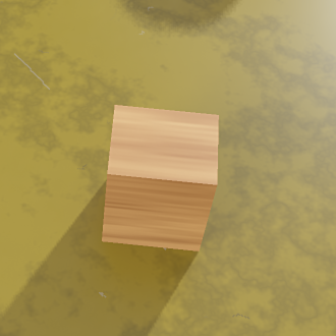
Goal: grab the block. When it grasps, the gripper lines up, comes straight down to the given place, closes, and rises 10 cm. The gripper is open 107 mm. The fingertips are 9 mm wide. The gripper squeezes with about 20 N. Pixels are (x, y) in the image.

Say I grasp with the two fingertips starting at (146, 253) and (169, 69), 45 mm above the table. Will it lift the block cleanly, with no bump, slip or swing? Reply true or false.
true
